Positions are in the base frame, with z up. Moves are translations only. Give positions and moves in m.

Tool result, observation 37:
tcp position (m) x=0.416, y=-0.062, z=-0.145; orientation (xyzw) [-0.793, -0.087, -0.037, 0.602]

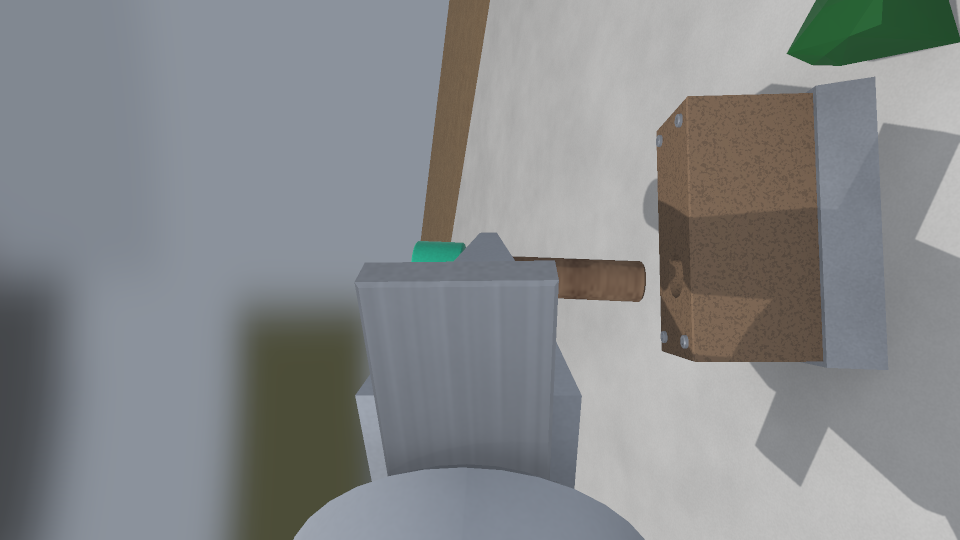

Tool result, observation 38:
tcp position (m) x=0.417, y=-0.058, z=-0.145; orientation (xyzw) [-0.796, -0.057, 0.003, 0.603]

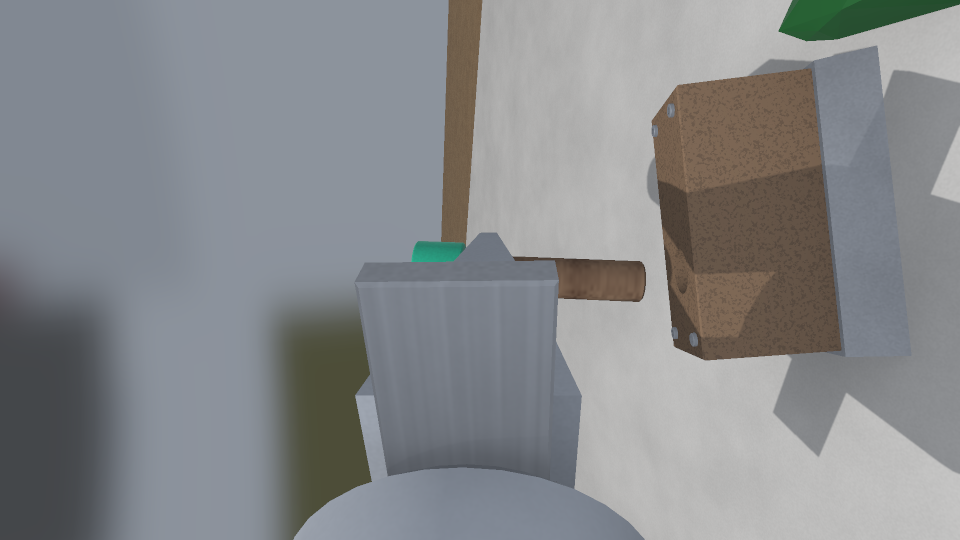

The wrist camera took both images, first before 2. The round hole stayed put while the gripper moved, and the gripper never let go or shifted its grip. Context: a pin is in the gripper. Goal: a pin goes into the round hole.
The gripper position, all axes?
x=0.417, y=-0.058, z=-0.145
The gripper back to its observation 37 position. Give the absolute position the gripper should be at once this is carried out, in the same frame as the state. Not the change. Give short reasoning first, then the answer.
Now at x=0.417, y=-0.058, z=-0.145
Move by x=-0.001, y=-0.004, z=0.000
x: 0.417 - 0.001 = 0.416
y: -0.058 - 0.004 = -0.062
z: -0.145 + 0.000 = -0.145
Answer: x=0.416, y=-0.062, z=-0.145
